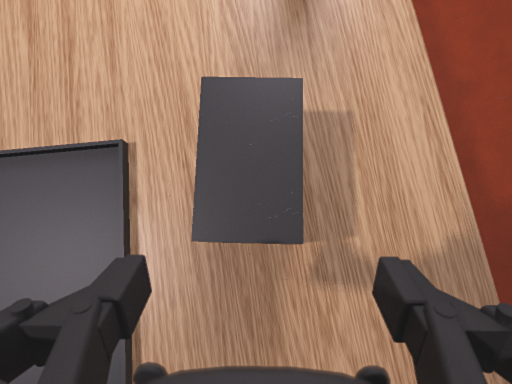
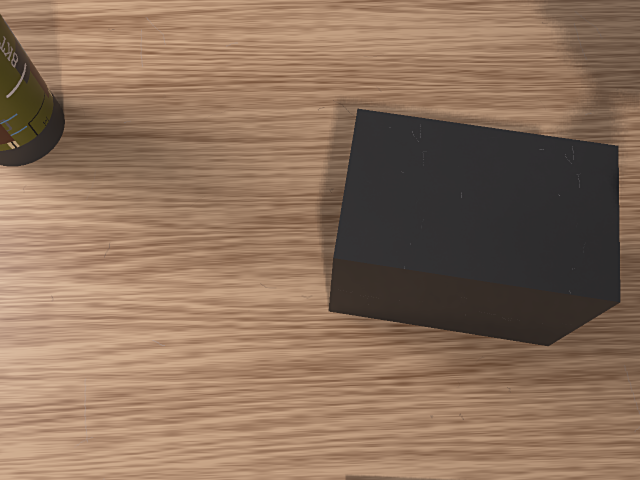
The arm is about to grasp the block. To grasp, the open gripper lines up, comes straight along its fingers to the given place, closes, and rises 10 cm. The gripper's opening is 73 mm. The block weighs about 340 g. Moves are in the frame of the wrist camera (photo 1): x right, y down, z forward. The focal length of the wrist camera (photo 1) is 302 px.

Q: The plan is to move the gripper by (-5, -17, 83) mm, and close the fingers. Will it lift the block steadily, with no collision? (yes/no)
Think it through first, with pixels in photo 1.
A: Open fingertips: (189, 208) and (311, 208)
Their height above the table: 49 mm
Way in: clear.
The fingers overlap it by 28 mm from their tips.
Width at the pads: 58 mm
Once gripped, the pads press on it head-on.
Weight: about 340 g
Center of mass: (251, 170)
The pads can hold that.
Answer: yes

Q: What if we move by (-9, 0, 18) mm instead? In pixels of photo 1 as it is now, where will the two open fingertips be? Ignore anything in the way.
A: (141, 260) and (331, 262)

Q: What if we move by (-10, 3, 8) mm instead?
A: (129, 275) and (337, 277)
